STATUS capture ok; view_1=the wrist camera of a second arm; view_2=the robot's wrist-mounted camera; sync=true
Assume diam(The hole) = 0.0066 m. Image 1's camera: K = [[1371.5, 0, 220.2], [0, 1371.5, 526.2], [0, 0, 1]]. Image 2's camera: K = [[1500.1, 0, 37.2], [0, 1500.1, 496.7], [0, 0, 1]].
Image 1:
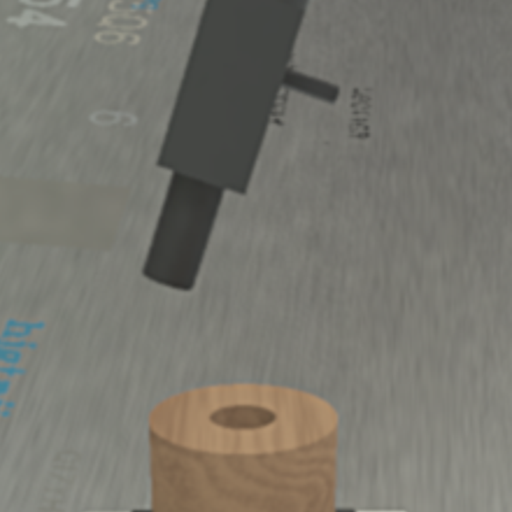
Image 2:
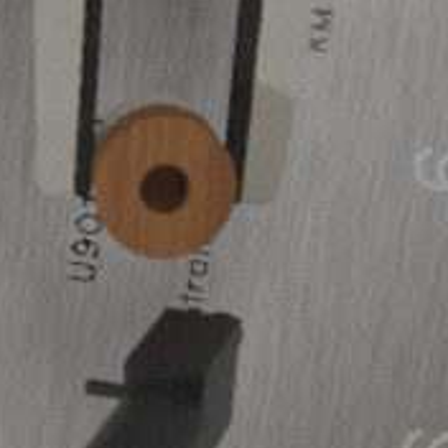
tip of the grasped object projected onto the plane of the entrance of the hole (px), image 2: (214, 313)
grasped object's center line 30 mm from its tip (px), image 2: (159, 424)
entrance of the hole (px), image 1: (243, 417)

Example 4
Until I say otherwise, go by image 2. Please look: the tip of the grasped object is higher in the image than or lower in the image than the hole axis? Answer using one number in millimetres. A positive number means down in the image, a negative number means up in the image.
+16.7

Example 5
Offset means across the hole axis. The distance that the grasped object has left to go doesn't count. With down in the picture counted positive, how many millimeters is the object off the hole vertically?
16.7 mm
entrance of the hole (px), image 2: (165, 189)

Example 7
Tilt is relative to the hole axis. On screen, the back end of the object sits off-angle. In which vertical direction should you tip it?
Up

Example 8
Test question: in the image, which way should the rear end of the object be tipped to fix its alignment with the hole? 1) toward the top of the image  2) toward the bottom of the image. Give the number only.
1
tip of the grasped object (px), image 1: (167, 281)
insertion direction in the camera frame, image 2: [0.01, -0.38, 0.93]
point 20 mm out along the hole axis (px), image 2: (177, 220)
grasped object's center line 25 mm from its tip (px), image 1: (242, 44)
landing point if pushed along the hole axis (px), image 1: (169, 362)
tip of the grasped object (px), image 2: (221, 332)

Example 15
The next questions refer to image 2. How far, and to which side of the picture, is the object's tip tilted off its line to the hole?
19.1° to the right
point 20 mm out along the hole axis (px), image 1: (242, 214)

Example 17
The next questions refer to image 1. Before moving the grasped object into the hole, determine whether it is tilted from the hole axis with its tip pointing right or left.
left

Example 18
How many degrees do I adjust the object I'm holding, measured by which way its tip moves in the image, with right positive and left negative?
18.9°
